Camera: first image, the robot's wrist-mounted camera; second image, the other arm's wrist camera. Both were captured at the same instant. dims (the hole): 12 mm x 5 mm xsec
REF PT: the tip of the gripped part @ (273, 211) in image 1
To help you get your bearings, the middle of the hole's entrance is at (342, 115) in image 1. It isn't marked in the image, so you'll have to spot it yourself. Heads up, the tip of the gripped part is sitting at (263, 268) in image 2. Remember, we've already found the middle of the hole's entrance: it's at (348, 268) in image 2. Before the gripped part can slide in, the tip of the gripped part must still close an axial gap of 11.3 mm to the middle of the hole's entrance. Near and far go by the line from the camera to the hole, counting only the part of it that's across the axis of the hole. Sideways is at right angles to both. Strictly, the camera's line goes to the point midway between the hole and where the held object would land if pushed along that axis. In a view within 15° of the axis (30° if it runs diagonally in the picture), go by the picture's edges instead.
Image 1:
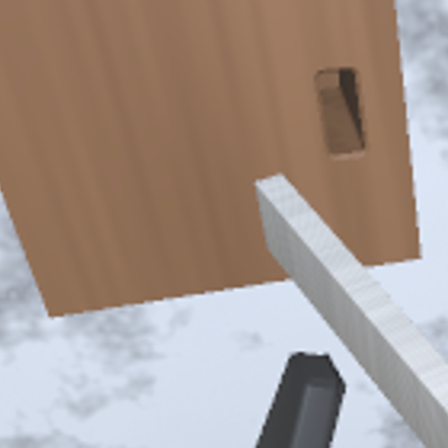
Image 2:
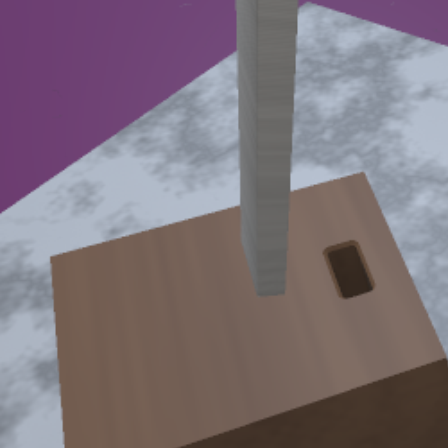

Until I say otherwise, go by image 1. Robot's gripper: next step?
Tilt the gripped part's rear end 17° left and 10° to the near side, pivoting on its tip. Move the gripped part 12.4 mm right and 6.2 mm to the near side. Then push it straight in.
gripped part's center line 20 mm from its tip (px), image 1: (342, 293)
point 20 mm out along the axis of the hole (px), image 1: (365, 176)
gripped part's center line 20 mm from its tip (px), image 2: (264, 159)
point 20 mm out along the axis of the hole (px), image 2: (313, 168)
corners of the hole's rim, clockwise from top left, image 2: (325, 250), (354, 241), (372, 288), (342, 297)
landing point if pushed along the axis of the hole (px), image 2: (287, 320)
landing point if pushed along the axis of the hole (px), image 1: (266, 175)
